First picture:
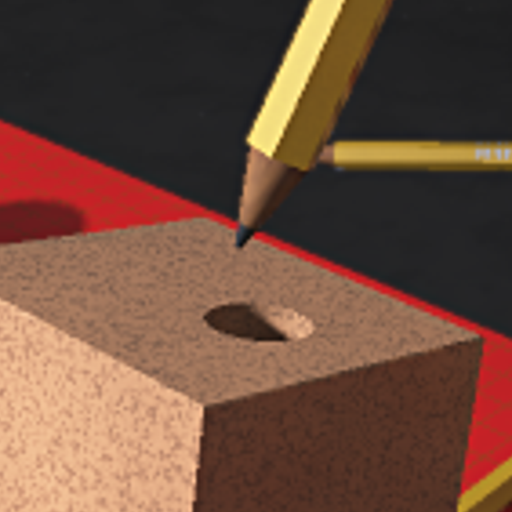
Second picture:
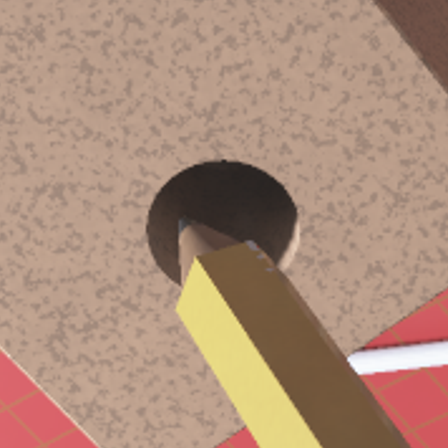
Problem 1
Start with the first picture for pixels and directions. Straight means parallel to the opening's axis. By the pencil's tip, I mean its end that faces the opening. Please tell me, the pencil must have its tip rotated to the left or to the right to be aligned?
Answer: To the right.

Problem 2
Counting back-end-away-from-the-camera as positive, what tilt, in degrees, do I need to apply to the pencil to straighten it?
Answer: -2 degrees

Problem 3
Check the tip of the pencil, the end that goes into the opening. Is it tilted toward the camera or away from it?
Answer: Toward the camera

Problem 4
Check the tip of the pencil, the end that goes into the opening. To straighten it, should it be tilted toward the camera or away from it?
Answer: Away from it

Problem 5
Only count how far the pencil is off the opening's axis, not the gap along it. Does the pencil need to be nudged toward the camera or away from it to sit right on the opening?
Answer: Toward it

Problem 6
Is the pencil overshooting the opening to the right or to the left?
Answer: left
